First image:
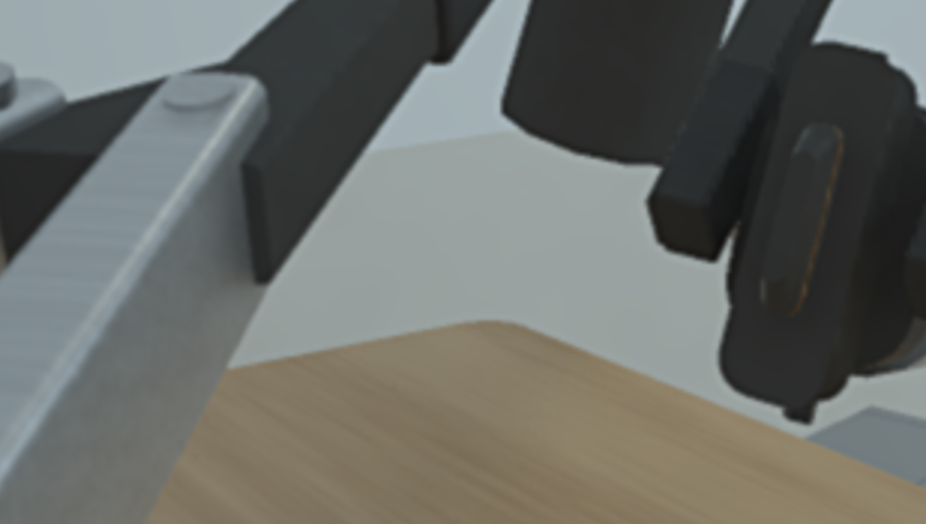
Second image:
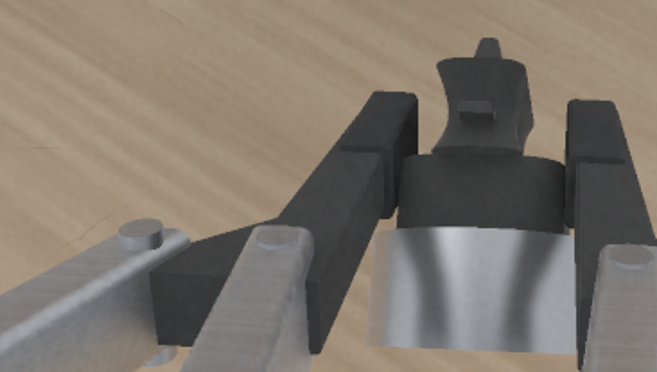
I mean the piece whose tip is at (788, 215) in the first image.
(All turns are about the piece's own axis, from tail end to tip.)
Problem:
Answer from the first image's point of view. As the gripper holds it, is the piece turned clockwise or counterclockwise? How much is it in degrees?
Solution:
2° clockwise
